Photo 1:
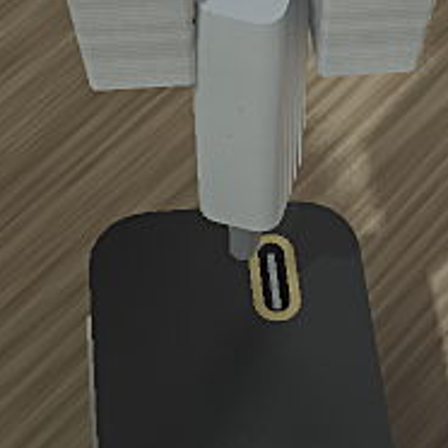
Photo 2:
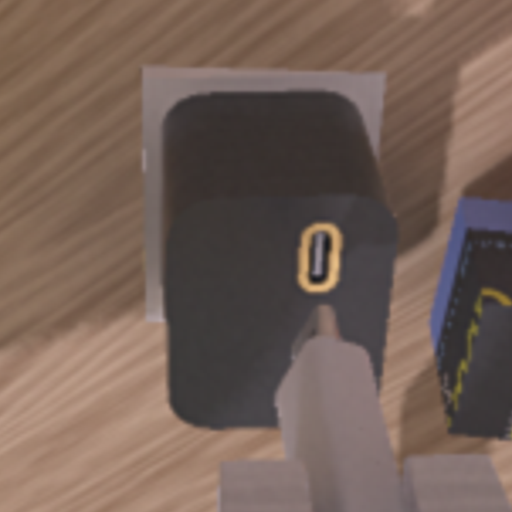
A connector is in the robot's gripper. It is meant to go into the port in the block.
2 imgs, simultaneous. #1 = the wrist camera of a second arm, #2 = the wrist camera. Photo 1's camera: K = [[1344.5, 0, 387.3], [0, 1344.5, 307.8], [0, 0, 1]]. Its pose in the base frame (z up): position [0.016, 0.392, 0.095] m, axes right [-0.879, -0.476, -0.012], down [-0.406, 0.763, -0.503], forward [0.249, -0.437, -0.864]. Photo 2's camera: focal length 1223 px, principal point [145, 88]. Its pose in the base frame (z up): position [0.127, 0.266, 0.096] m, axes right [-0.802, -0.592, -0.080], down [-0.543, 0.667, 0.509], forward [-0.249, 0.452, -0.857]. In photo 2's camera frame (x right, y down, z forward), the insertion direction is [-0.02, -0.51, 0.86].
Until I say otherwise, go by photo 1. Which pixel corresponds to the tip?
[251, 225]

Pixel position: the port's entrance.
[274, 277]

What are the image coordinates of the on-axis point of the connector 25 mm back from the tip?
[252, 47]

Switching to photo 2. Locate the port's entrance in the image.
[319, 258]

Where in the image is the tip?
[312, 329]

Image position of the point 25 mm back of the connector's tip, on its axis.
[347, 505]

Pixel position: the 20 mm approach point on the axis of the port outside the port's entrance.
[346, 374]

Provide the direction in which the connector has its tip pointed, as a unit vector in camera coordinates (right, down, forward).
[-0.02, -0.51, 0.86]

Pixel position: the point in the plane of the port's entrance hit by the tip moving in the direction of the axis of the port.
[299, 266]

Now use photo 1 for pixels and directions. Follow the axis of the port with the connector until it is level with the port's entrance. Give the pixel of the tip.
[251, 289]

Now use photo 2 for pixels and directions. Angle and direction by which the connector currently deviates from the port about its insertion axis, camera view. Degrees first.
22° clockwise

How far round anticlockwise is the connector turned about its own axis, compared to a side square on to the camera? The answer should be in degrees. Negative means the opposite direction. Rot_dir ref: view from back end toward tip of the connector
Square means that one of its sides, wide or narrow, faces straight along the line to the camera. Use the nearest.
-34

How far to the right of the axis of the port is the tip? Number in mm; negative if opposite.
-2.7

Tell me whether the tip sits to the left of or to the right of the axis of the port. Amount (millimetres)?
left, 2.7 mm
